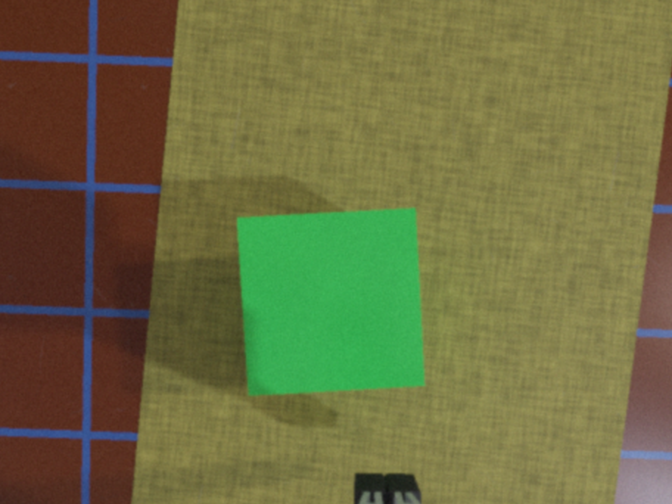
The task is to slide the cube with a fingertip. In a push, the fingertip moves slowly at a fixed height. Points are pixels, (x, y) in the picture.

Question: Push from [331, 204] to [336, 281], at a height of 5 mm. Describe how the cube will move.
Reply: It slides along with almost no turn.
